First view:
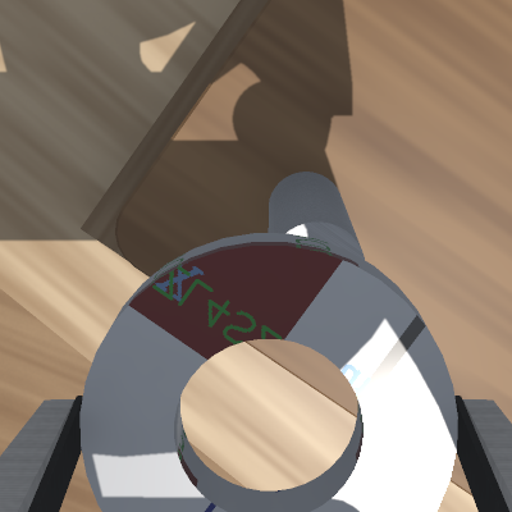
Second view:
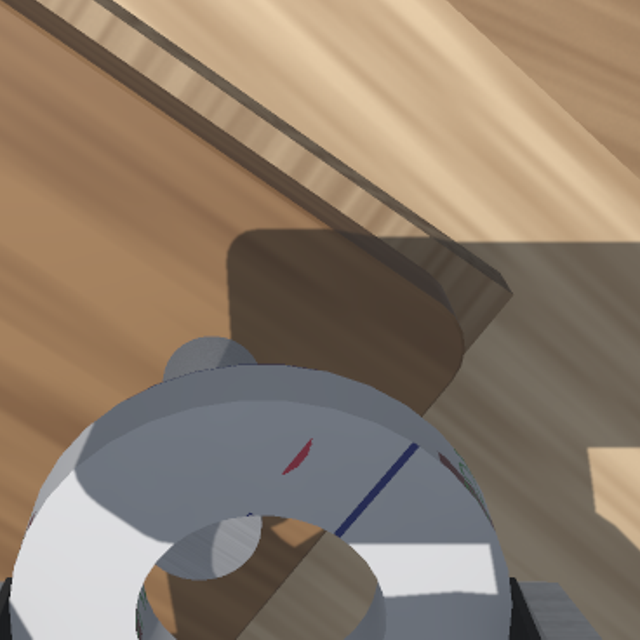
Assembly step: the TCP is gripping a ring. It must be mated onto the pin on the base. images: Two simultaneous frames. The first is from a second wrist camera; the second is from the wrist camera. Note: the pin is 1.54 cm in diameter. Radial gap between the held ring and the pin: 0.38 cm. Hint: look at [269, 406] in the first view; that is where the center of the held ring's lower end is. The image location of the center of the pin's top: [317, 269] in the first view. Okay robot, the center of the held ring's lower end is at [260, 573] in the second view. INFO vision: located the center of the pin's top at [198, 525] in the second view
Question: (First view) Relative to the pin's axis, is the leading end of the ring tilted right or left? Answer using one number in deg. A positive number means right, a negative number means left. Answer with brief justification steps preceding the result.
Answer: Leading end at [269, 406]
10 mm back along its center line: [268, 442]
If it were straight, that would be at [269, 446]
The difference has a component of 0.1 px left
At about 8.47 px/mm, that's 0.1 / 8.47 = 0.0 mm
Its rear end leans asin(0.0 / 10) = 0° that way
Final answer: 0
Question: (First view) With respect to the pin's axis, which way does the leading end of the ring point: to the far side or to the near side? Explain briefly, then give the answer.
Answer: If it were straight, the ring would be seen about 26° from end-on
It's seen about 24° from end-on
Its rear end leans 26 - 24 = 2° to the near side, so its leading end points to the far side
Final answer: far side
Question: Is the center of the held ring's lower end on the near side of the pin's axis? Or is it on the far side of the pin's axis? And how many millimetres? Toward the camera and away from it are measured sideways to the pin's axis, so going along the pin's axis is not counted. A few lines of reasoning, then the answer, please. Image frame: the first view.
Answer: The first view: leading end at [269, 406], pin at [317, 269]
The second view: leading end at [260, 573], pin at [198, 525]
Let g be the gap along the axis, d the offset away from the first view's camera, and s the offset to the right in the first view
s ≈ -8.4 mm
In the first view it looks 16.1 mm out along the axis: 0.31 g + 0.95 d + 0.1 s = 16.1
In the second view it looks 4.0 mm out along the axis: 0.54 g - 0.83 d + 0.15 s = 4.0
Solving: g = 24.7 mm, d = 9.8 mm
Final answer: far side, 9.8 mm
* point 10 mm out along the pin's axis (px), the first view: [321, 290]
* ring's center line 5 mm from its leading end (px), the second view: [260, 607]
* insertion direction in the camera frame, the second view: [0.00, -0.29, 0.96]
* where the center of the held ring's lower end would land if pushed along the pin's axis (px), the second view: [260, 448]
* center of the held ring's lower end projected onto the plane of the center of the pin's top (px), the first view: [268, 332]
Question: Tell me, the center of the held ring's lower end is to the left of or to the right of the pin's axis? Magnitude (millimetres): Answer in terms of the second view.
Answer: right, 7.0 mm
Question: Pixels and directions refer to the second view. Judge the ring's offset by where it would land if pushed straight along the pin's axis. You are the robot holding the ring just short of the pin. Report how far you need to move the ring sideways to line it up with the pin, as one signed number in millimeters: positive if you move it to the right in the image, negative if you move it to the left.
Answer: -7.0 mm
